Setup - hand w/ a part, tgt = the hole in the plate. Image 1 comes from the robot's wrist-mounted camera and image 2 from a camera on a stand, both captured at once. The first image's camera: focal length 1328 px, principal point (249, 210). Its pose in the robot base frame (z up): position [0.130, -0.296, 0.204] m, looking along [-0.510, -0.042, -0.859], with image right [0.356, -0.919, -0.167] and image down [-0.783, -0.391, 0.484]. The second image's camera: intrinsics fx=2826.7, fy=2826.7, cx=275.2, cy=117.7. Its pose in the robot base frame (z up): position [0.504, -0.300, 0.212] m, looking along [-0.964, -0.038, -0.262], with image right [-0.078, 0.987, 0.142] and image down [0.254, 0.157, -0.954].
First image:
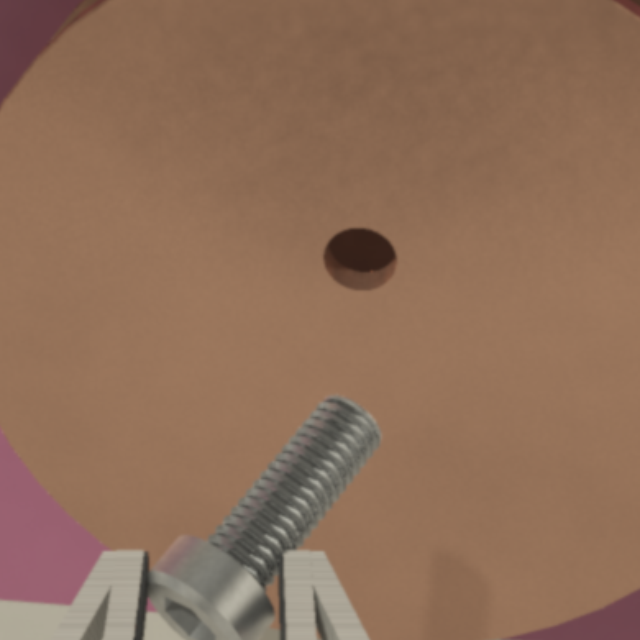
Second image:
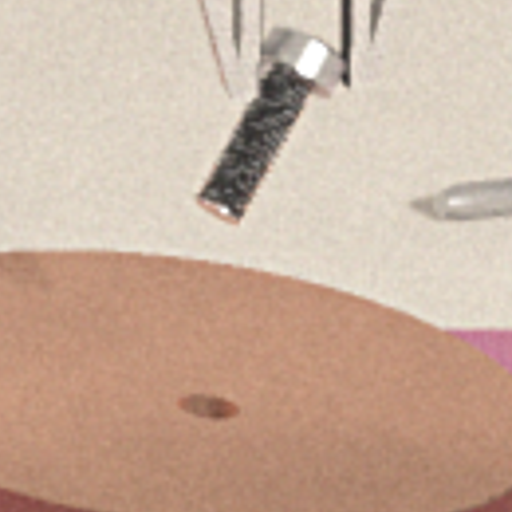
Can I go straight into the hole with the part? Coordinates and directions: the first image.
Not yet. Tilt the part's back end 25.7° right and 20.9° closer to the camera, pivoting on its tip. Shift the part 2.9 mm left and 3.0 mm closer to the camera. Then push it straight in.

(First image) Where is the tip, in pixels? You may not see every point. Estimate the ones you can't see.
(353, 419)

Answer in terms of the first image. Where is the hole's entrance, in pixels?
(360, 259)

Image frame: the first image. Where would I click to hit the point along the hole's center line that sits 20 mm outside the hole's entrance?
(346, 331)

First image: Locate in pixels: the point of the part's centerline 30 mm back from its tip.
(217, 588)

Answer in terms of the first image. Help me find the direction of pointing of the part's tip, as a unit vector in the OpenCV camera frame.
[0.60, -0.61, 0.52]

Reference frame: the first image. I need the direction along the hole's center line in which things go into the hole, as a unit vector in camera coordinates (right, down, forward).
[0.17, -0.48, 0.86]

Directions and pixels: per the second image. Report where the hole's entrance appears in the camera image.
(208, 406)

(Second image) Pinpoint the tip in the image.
(216, 213)

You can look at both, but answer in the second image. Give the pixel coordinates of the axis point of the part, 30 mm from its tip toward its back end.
(296, 69)

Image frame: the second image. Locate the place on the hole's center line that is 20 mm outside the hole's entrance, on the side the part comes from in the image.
(223, 303)

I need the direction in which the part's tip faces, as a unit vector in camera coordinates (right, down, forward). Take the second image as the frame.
[-0.48, 0.86, -0.18]

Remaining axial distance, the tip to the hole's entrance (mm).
35.9 mm

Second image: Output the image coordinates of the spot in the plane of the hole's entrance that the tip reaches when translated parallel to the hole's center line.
(189, 399)

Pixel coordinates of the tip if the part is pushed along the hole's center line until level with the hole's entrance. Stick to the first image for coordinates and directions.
(375, 279)
